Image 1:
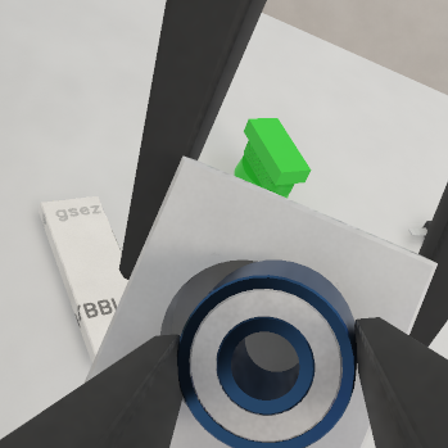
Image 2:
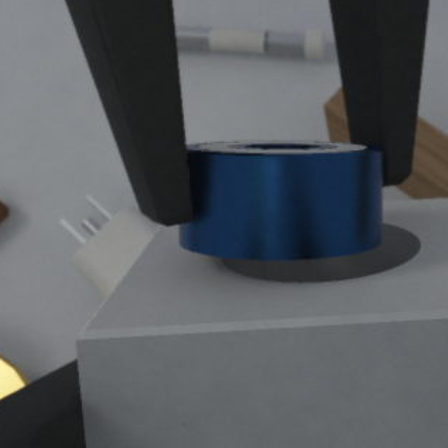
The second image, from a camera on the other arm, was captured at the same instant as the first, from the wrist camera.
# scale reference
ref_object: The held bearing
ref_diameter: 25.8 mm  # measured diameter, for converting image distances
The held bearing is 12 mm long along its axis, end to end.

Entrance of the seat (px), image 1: (241, 342)
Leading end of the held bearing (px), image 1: (275, 341)
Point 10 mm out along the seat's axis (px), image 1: (236, 356)
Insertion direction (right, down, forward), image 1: [-0.02, 0.07, 1.00]
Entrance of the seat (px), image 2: (321, 247)
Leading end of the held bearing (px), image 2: (281, 239)
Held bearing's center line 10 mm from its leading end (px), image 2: (282, 161)
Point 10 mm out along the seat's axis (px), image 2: (317, 173)
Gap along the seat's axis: 2 mm
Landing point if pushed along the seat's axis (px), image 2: (282, 256)
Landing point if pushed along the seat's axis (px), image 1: (276, 338)
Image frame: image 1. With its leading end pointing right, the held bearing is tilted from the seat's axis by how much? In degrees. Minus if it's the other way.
6
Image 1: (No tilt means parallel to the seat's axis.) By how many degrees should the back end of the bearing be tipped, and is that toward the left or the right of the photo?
6°, toward the right.
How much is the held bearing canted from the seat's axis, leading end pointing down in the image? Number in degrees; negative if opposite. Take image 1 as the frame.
-5
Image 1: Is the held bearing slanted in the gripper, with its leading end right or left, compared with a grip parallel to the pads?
Right
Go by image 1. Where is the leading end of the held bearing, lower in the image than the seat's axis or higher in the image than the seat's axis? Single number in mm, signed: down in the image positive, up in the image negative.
-1
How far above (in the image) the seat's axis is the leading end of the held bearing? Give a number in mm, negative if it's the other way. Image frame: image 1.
1
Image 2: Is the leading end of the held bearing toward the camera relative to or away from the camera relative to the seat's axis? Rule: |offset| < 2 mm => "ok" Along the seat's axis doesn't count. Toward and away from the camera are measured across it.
Toward
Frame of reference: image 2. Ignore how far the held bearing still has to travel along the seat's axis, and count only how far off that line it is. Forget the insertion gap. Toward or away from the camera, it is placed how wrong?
Too much toward the camera
